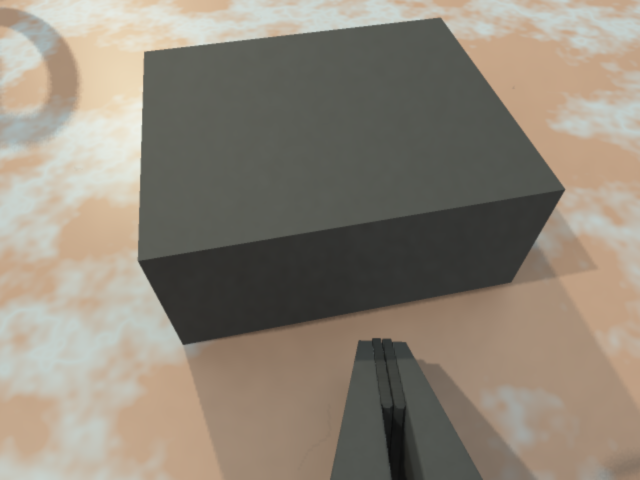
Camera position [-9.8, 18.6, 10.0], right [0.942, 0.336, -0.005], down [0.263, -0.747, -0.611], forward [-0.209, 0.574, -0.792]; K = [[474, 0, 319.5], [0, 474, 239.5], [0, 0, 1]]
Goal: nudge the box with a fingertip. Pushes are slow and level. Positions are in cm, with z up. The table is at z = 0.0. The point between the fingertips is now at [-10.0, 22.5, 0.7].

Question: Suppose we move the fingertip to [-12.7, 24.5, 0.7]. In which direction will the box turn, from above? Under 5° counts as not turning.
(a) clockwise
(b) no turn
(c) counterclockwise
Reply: a
